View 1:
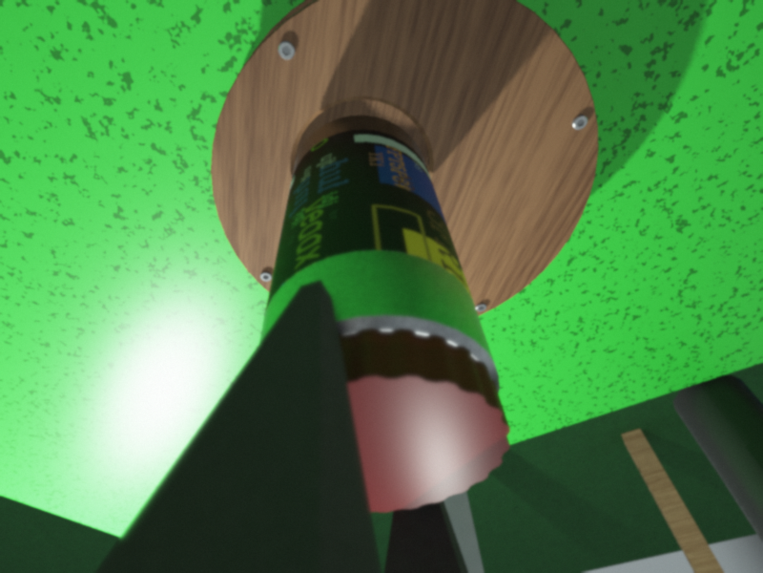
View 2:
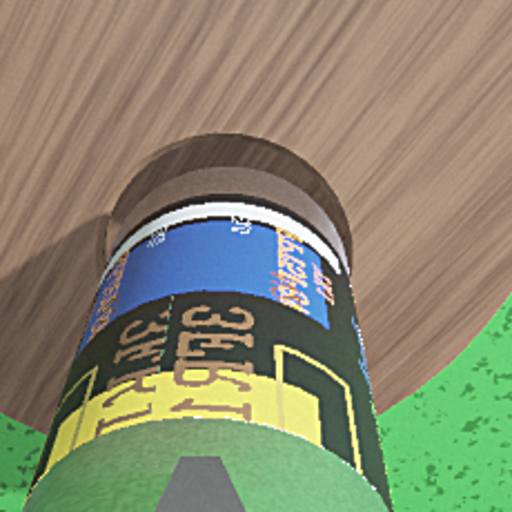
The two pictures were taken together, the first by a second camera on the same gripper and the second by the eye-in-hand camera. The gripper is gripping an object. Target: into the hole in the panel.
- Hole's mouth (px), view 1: (362, 171)
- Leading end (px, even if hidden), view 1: (360, 181)
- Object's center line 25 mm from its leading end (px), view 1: (362, 208)
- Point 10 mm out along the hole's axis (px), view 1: (363, 181)
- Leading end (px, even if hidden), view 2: (227, 285)
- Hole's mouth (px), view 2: (223, 268)
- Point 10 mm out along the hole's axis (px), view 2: (221, 285)
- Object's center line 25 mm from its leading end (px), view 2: (223, 335)
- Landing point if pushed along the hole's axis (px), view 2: (228, 269)
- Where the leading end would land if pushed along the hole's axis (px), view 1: (359, 172)

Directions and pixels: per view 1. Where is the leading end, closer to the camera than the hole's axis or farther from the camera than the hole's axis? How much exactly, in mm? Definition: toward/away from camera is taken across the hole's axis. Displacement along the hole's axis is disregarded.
0.3 mm farther
